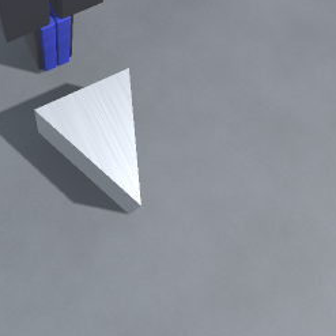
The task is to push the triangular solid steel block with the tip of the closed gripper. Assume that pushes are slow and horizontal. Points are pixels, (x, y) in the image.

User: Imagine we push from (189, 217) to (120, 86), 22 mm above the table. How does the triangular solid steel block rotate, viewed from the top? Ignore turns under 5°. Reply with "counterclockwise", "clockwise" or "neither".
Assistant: counterclockwise
